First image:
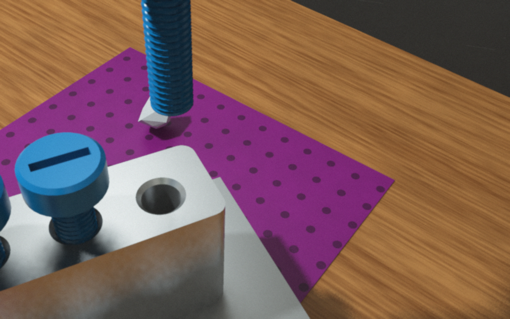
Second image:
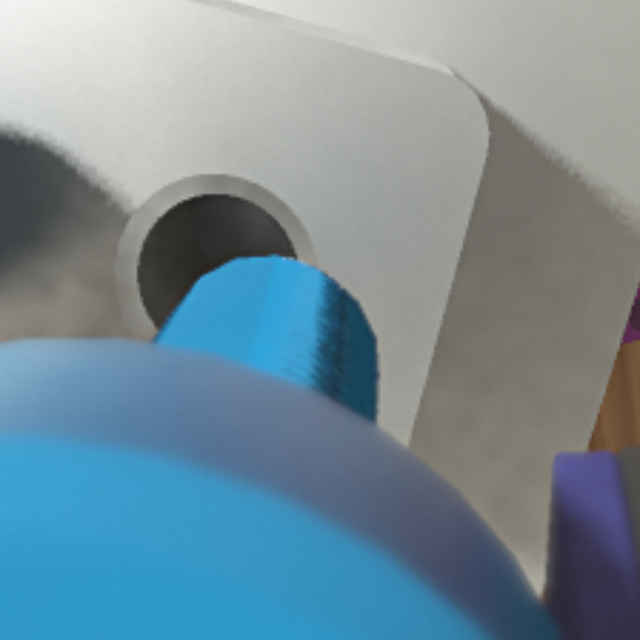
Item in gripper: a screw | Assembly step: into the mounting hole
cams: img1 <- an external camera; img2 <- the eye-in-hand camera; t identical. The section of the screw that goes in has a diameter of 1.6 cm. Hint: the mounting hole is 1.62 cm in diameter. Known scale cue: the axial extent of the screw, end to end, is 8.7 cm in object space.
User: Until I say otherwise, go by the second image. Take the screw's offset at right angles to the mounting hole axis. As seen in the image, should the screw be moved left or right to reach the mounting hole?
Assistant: Left
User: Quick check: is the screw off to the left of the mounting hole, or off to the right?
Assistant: It's off to the right.
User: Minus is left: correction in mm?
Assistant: -8.4 mm
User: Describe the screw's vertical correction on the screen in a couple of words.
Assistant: Move it down
